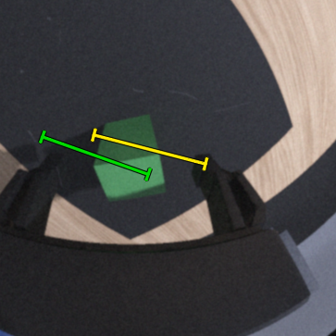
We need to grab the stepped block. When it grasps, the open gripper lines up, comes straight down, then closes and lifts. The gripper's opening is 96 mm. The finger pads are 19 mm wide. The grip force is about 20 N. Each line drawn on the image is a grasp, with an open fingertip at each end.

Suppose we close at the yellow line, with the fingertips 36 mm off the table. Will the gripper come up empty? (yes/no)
no
